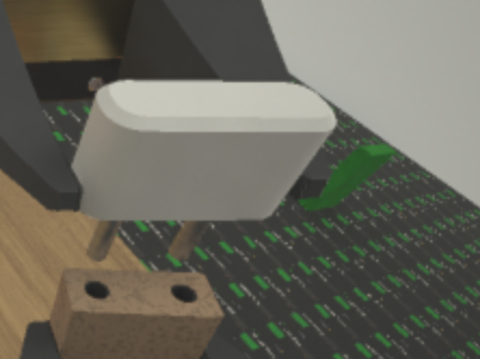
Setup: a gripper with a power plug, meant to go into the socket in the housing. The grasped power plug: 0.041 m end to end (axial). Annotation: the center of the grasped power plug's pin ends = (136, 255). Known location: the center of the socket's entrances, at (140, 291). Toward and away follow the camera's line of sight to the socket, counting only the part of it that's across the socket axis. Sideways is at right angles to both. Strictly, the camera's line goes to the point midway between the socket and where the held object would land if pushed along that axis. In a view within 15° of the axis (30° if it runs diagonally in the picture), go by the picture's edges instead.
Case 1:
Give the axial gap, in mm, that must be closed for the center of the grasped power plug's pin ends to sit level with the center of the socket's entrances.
5.4 mm
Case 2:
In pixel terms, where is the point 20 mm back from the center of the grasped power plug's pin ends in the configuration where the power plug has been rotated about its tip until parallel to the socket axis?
(164, 183)
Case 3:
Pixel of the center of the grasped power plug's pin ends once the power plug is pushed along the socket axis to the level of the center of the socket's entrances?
(130, 271)
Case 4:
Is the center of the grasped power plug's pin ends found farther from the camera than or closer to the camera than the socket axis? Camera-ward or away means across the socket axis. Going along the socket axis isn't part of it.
Farther
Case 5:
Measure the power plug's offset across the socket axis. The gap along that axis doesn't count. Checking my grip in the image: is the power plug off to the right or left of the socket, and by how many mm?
Left, 3.4 mm
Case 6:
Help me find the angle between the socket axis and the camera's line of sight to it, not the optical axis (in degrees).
47
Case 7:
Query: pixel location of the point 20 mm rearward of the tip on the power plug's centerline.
(171, 189)
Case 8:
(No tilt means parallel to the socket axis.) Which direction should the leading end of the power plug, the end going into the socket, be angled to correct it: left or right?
right
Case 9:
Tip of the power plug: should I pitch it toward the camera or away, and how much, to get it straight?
Toward, 3°
